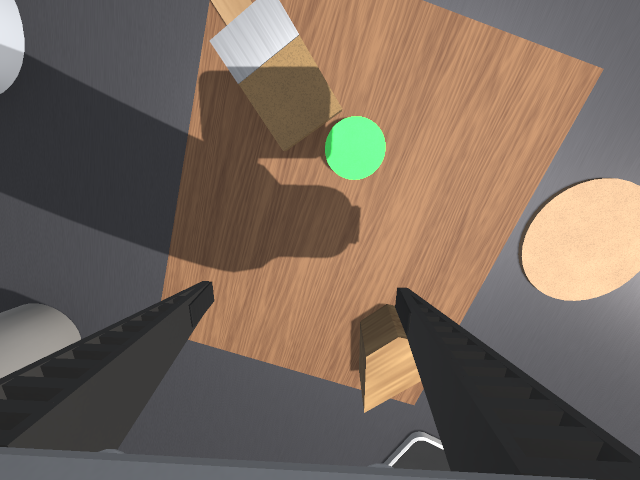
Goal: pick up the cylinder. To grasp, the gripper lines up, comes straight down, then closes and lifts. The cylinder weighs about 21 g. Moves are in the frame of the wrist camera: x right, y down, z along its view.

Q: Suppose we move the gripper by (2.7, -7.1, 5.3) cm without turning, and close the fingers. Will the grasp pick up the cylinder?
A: Yes.

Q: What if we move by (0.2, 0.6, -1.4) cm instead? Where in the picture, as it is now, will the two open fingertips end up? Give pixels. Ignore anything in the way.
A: (205, 314) and (412, 321)

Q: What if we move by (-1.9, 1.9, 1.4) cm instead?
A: (184, 326) and (346, 332)

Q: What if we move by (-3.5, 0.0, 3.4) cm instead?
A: (171, 279) and (311, 284)

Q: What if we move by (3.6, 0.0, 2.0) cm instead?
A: (303, 283) and (460, 288)
